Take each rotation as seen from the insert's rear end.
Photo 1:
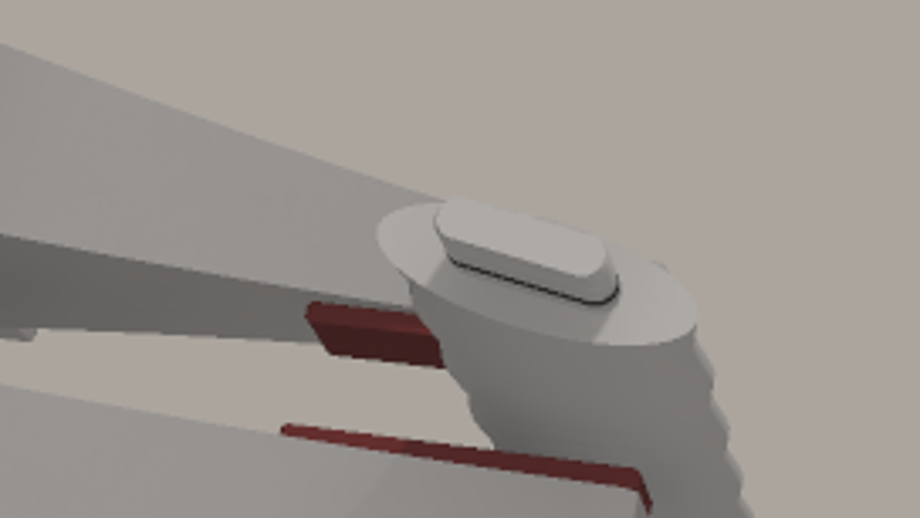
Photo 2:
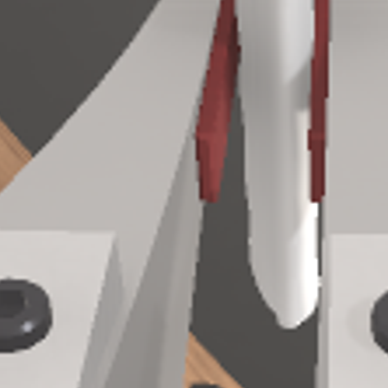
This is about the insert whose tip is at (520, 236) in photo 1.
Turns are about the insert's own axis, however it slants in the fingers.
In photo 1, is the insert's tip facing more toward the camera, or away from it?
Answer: toward

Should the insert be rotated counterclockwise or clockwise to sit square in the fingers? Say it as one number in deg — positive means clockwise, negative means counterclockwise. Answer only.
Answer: 10

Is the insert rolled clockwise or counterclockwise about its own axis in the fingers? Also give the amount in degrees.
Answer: counterclockwise, 10°
